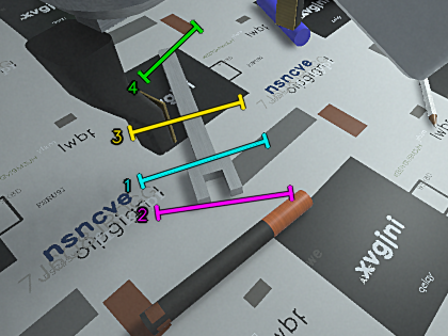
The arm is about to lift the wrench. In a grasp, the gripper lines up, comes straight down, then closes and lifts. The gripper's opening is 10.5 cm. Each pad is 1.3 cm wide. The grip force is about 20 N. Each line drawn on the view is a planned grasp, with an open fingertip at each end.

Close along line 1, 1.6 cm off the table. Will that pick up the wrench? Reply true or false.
false
